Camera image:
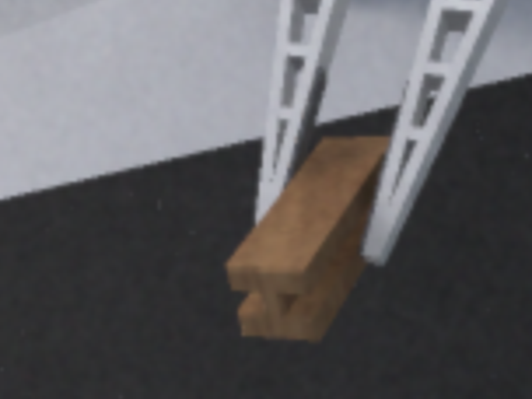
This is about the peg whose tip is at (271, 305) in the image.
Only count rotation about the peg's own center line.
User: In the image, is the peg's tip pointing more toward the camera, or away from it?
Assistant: toward
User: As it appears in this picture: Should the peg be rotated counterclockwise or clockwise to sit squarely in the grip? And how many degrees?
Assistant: 10.8° clockwise
